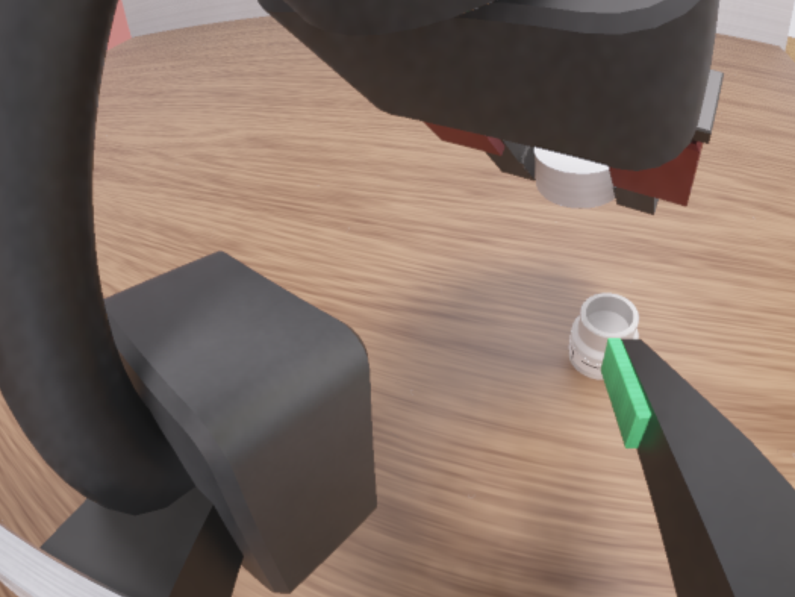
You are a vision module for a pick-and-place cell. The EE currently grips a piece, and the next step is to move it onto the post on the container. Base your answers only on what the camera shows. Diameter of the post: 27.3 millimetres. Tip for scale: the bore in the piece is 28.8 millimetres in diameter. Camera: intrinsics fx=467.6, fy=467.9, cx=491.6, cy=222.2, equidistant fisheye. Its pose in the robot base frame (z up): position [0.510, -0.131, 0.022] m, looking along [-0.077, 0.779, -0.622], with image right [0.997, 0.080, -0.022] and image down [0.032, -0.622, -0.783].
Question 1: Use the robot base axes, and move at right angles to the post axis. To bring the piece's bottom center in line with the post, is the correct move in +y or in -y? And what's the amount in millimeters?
-y, 9 mm

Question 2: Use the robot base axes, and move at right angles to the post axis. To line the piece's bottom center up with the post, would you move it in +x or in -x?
+x

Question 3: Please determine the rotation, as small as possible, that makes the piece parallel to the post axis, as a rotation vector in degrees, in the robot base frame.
[-2, 4, 0]

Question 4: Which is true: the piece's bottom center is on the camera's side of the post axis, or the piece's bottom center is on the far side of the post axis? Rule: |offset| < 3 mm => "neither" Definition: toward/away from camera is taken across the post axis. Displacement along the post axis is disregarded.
far side

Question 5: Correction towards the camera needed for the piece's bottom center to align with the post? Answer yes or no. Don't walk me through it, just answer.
yes

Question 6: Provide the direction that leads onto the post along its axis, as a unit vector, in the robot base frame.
[0.00, 0.00, -1.00]

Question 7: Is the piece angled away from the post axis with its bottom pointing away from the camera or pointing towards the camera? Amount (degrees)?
away, 2.8°

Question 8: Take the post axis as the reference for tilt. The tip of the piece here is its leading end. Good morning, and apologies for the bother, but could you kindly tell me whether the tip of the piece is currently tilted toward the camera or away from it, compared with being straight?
Away

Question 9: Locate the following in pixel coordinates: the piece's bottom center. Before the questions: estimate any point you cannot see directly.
[579, 181]

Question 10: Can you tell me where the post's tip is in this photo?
[609, 314]

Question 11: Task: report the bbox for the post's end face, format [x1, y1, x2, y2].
[581, 293, 637, 336]

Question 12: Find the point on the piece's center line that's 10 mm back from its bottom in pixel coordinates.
[579, 159]

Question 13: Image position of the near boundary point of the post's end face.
[606, 336]

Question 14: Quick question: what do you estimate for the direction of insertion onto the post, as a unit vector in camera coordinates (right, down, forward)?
[0.02, 0.78, 0.62]

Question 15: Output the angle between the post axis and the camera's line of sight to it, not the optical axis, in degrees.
41.7°

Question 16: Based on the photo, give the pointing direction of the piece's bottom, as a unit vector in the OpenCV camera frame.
[0.09, 0.76, 0.64]

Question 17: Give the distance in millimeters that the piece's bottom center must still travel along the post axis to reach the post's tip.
64 mm

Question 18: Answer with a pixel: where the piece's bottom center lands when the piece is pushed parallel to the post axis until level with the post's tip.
[565, 298]

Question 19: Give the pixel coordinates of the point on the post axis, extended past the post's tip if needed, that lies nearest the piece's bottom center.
[634, 198]
